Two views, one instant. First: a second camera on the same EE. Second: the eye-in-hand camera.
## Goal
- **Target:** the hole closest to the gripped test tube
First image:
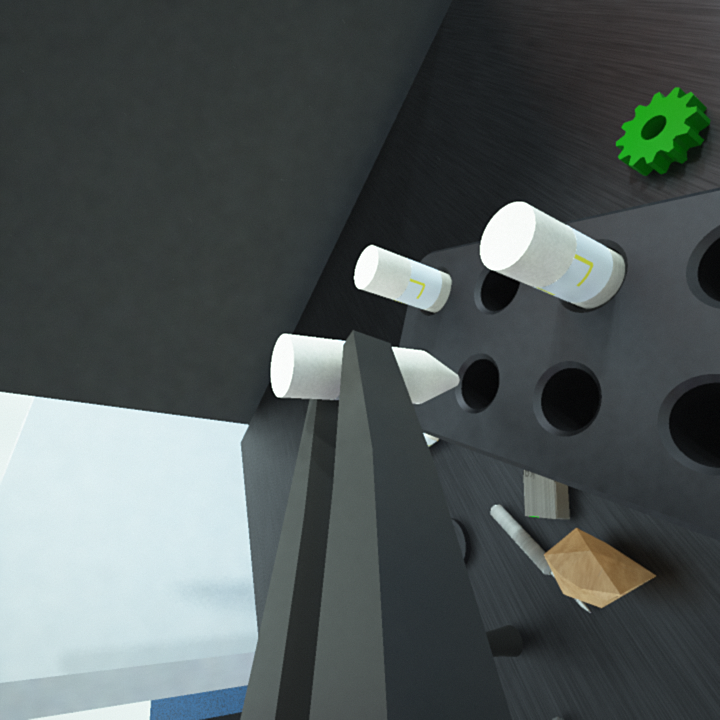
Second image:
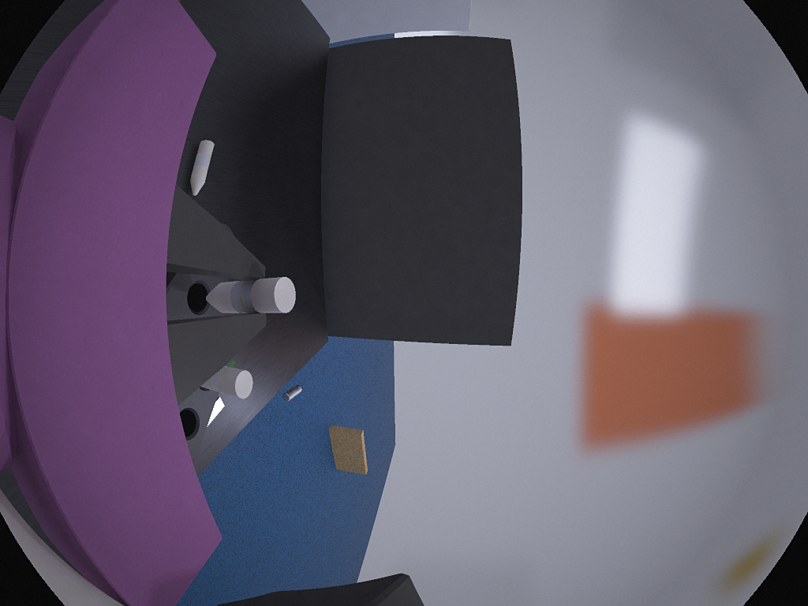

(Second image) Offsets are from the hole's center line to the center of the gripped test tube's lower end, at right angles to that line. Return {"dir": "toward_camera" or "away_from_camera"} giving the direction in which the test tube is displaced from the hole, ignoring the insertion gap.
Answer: {"dir": "toward_camera"}
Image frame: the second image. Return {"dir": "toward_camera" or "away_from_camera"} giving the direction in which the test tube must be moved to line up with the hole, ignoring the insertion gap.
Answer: {"dir": "away_from_camera"}
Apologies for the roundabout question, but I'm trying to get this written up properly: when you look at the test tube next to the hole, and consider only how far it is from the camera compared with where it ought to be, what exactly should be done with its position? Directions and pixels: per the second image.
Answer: Move it farther from the camera
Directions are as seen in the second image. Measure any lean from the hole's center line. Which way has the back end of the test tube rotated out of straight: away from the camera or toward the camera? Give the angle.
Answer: Toward the camera, 6°
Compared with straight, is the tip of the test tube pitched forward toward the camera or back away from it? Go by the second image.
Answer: The tip is pitched back away from the camera.
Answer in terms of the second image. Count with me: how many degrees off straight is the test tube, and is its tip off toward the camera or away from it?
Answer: 6 degrees, away from the camera.
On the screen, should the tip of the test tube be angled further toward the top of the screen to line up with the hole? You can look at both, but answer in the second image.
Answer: Yes
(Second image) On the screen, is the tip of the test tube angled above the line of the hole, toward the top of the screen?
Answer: No
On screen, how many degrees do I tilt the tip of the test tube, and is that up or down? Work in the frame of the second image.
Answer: 3°, up
